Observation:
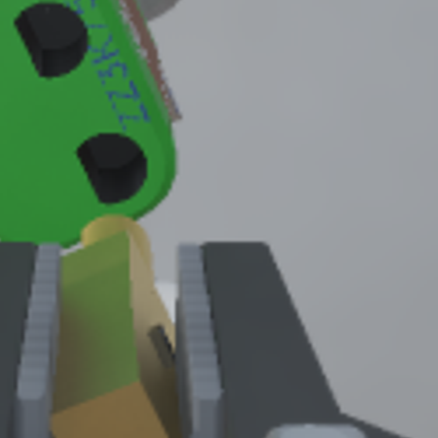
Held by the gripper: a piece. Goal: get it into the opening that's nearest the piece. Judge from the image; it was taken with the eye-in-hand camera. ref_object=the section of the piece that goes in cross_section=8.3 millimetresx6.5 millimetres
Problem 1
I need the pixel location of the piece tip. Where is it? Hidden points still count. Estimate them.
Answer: (113, 247)
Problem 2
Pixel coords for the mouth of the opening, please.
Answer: (109, 168)
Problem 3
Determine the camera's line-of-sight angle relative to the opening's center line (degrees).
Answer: 21°
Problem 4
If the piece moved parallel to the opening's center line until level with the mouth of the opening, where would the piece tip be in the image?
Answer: (110, 188)
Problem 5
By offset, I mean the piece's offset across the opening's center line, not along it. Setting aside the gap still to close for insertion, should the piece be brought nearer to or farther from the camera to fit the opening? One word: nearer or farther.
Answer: nearer
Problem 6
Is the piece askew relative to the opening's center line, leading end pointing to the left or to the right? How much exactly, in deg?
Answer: 0°
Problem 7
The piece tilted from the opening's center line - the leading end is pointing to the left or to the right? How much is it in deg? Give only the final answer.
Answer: 0°
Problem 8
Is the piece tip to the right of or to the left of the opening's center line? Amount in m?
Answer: right, 0.0001 m
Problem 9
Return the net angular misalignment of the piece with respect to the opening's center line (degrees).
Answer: 0°
